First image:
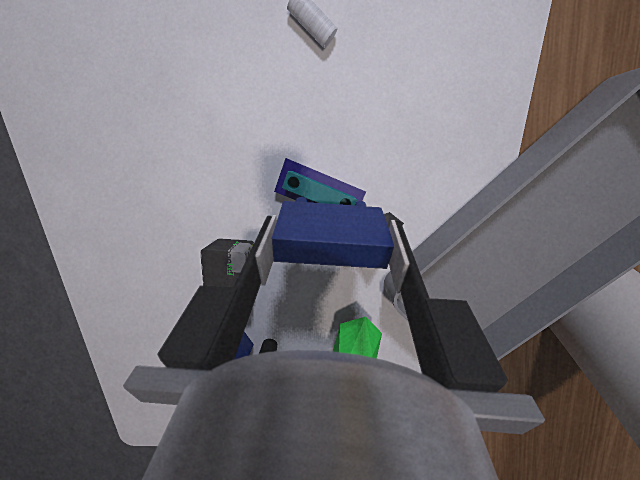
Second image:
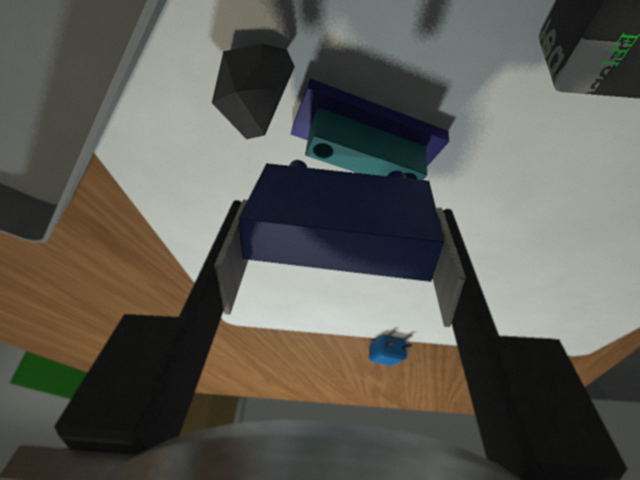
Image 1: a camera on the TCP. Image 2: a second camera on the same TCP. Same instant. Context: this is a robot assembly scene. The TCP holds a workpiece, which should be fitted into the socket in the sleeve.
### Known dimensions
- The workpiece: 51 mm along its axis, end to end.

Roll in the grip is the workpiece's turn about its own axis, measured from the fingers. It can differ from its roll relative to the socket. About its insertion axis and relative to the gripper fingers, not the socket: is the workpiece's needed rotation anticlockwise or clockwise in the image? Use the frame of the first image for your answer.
anticlockwise
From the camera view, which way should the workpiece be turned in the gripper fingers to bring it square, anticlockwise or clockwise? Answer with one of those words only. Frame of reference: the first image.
anticlockwise
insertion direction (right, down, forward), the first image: [0.01, -0.29, 0.96]
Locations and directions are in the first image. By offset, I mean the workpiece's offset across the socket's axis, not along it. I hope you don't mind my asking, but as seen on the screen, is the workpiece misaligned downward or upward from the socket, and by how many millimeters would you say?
Downward, 5 mm
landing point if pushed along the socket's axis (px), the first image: (330, 201)
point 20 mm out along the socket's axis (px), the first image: (319, 197)
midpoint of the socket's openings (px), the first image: (319, 193)
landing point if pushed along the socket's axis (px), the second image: (348, 155)
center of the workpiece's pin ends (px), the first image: (331, 203)
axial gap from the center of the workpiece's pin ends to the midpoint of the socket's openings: 10 mm
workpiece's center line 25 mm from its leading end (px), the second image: (343, 205)
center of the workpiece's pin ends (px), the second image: (346, 173)
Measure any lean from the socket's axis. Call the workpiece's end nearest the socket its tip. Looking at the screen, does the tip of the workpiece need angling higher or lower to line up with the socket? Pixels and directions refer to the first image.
Lower
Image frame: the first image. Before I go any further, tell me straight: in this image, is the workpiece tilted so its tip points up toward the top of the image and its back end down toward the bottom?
Yes
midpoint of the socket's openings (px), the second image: (366, 165)
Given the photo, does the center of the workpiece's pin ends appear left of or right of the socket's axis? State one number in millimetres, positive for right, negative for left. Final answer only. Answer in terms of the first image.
8
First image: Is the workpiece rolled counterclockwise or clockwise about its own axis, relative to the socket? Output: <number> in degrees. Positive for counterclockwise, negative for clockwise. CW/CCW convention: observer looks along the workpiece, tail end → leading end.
18
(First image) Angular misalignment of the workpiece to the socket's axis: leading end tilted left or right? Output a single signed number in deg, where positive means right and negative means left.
1
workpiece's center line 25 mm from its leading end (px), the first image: (331, 224)
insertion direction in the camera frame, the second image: [0.11, -0.84, 0.53]
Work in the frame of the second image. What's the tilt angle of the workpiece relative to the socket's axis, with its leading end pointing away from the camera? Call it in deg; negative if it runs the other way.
21
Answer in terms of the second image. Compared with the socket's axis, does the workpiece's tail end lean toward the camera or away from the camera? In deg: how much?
toward, 21°
